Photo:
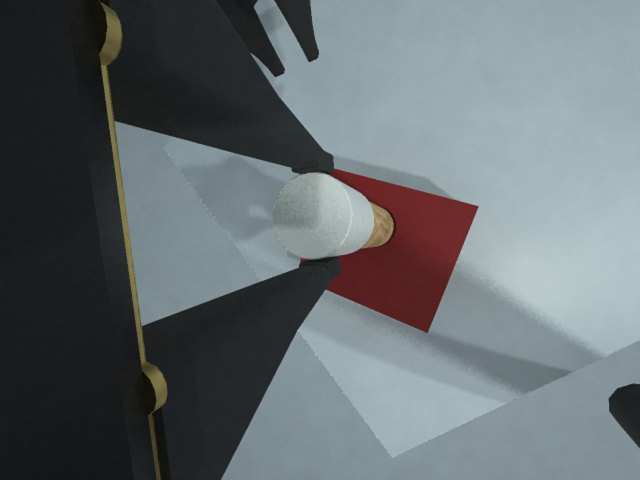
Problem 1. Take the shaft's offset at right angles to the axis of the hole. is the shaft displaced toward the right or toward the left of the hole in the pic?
toward the right
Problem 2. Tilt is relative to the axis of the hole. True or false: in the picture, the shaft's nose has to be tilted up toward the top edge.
True
